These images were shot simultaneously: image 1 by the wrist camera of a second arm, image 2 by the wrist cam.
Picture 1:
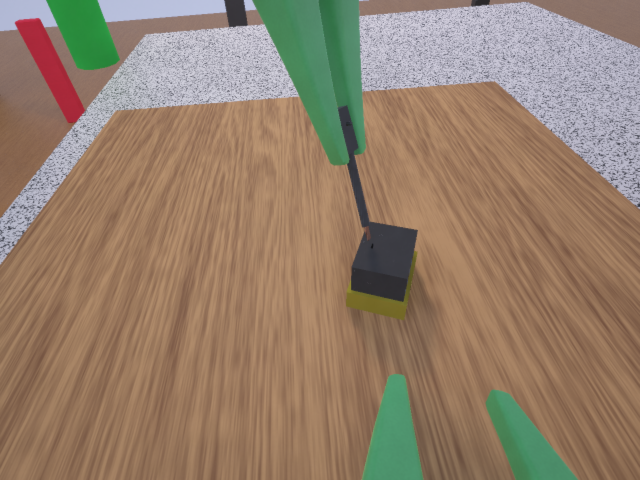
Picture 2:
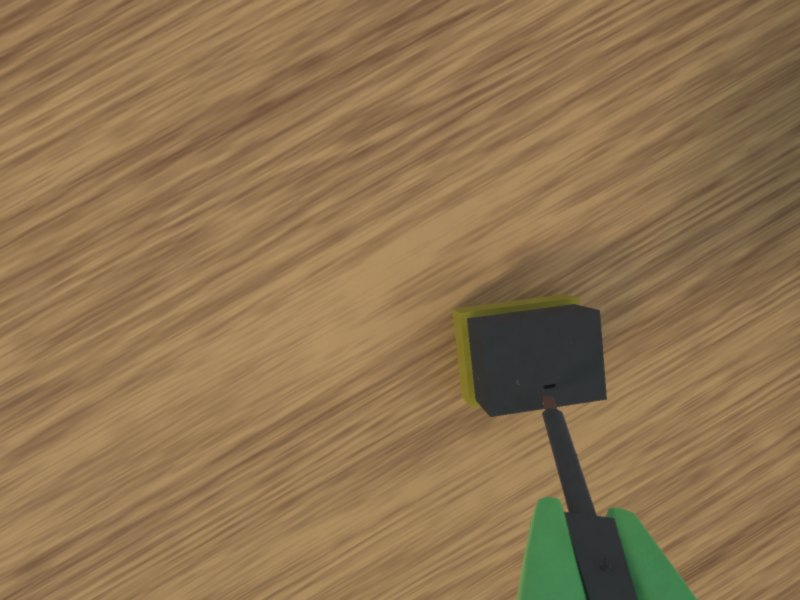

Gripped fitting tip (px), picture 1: (369,239)
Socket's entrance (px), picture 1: (372,246)
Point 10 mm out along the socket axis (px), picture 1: (373,232)
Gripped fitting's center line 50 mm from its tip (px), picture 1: (347,146)
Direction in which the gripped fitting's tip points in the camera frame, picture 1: [0.26, 0.87, 0.41]
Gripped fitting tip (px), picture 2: (547,397)
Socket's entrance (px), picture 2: (549,386)
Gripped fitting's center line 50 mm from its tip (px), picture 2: (588,532)
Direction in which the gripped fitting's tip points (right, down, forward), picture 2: [0.08, -0.41, 0.91]
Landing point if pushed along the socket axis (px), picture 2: (544,394)
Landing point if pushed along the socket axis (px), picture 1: (369,242)
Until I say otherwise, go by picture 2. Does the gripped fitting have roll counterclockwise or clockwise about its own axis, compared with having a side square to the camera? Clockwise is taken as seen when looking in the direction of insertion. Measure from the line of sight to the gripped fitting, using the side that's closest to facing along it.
Clockwise
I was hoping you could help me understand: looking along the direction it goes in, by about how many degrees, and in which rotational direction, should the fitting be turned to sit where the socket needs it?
12° counterclockwise
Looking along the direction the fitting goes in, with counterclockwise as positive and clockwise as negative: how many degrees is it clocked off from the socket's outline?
-12°
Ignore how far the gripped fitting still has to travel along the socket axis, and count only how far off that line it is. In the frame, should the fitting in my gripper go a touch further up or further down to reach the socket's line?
up
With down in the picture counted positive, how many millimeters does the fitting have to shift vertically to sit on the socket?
-2 mm
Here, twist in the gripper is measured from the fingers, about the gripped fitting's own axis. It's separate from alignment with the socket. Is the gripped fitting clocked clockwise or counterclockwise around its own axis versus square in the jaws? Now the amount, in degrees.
Counterclockwise, 2°
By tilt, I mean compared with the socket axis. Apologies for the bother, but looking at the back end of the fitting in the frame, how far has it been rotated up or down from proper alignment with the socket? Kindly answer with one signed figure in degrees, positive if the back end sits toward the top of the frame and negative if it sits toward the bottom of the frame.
-19°
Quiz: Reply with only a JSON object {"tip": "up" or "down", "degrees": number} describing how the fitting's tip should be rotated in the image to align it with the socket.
{"tip": "down", "degrees": 19}
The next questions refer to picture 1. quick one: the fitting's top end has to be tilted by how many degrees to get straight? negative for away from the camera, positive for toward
+16°
